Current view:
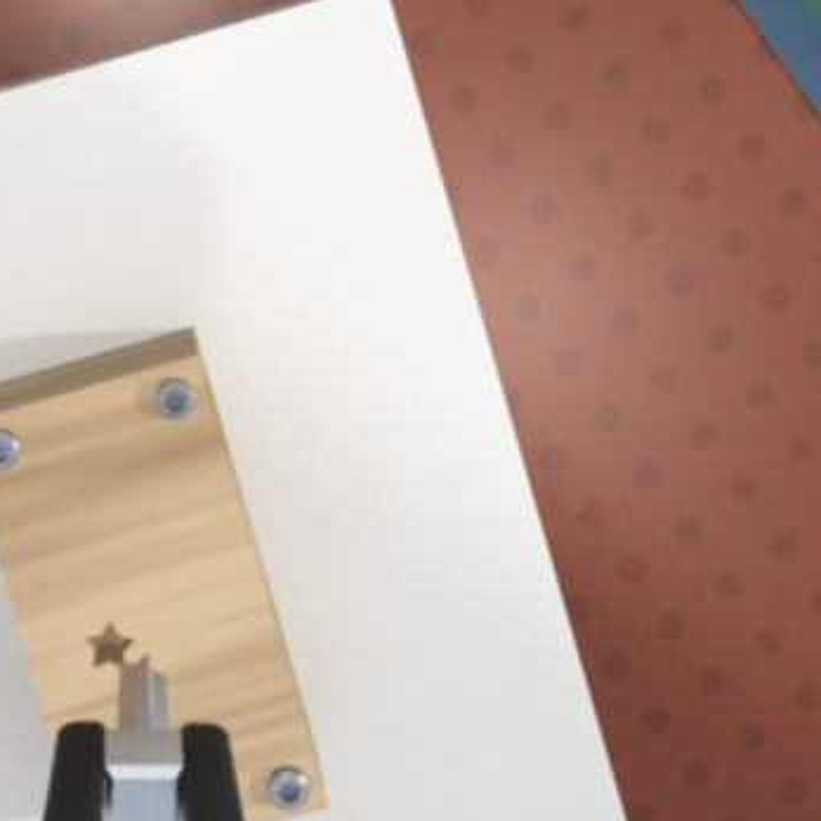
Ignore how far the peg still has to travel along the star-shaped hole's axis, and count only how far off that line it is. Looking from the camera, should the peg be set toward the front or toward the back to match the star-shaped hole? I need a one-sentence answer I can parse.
It should be set toward the back.
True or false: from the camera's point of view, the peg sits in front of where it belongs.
True
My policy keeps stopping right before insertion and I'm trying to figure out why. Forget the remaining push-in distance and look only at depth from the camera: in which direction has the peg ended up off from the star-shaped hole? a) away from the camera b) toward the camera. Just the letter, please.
b
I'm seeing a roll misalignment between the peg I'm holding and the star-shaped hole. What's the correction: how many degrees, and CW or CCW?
17° CCW
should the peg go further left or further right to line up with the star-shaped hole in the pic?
further left
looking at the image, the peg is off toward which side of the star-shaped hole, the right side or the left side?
the right side
